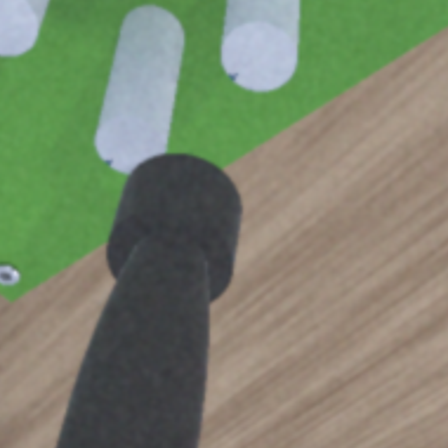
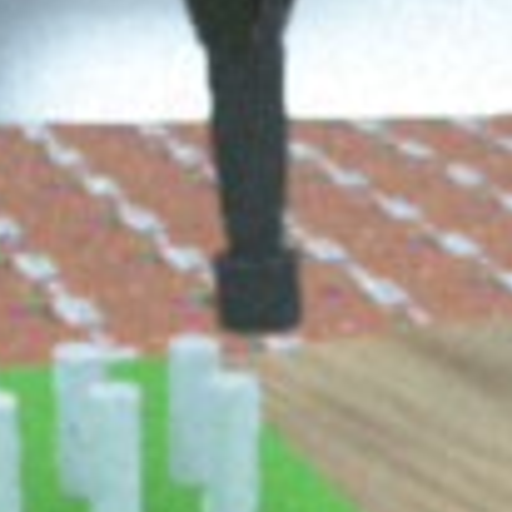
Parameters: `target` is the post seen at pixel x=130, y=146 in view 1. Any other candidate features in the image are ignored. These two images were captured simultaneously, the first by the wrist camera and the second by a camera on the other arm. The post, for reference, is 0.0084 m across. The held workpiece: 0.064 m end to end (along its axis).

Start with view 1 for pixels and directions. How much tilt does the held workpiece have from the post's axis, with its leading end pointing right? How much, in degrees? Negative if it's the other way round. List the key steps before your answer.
Leading end at (182, 204)
30 mm back along its center line: (142, 385)
If it were straight, that would be at (154, 401)
The difference has a component of 15.0 px left
At about 10.19 px/mm, that's 15.0 / 10.19 = 1.5 mm
Its tail end leans asin(1.5 / 30) = 3° that way, so its leading end points right
Answer: 3
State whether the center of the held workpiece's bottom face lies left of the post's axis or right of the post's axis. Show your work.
Leading end at (182, 204), post at (130, 146)
Gap along the axis ≈ 7.8 mm
Pushed straight on, it lands at (189, 162)
Its miss has a component of 60.4 px right
Scale that way ≈ 8.36 px/mm
Offset = 60.4 / 8.36 = 7.2 mm
Answer: Right
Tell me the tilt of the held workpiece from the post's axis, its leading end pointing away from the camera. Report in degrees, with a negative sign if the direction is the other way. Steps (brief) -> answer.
If it were straight, the held workpiece would be seen about 41° from end-on
It's seen about 37° from end-on
Its tail end leans 41 - 37 = 4° towards the camera, so its leading end points away from the camera
Answer: 4
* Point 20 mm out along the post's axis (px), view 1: (107, 260)
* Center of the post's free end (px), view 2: (232, 381)
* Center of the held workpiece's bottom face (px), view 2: (259, 323)
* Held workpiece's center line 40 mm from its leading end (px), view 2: (245, 58)
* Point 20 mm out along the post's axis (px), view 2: (235, 255)
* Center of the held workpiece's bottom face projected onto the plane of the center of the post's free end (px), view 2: (258, 370)
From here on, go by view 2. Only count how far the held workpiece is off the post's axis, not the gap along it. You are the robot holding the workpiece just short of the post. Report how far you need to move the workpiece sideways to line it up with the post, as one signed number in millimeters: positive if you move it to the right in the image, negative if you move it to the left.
-4.1 mm
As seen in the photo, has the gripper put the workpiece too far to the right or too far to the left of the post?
It has put it too far to the right.
